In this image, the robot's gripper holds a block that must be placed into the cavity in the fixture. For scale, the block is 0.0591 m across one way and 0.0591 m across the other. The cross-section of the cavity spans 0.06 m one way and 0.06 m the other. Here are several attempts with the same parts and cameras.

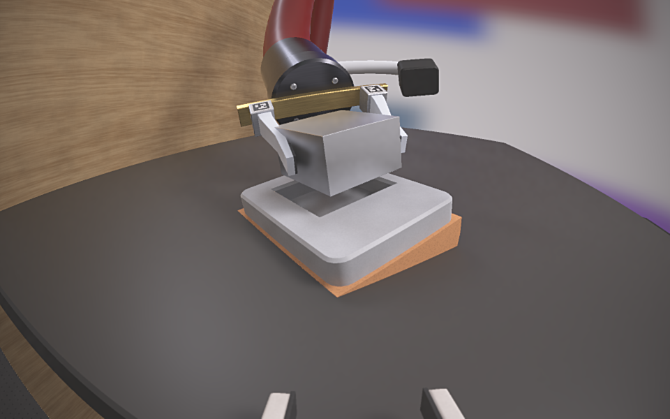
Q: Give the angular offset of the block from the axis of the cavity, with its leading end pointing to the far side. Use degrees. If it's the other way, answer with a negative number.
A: 0.0
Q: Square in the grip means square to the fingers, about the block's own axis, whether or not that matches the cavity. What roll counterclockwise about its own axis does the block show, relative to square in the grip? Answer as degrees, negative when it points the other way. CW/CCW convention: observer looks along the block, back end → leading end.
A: 19.7
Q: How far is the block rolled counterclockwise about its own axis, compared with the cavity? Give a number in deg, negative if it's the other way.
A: 0.3
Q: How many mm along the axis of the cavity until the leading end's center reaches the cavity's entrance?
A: 10.0 mm

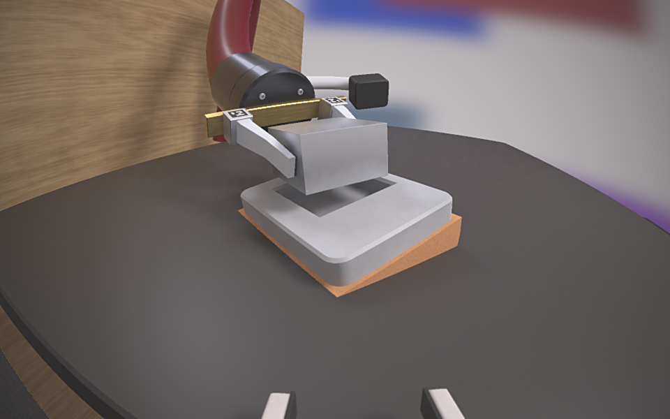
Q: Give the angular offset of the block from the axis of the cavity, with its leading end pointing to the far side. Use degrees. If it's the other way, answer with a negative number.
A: -4.1
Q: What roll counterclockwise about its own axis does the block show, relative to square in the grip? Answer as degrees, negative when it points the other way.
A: -7.1
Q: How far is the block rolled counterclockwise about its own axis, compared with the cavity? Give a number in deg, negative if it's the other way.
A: -7.1
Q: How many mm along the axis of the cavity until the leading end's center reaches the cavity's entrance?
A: 7.6 mm
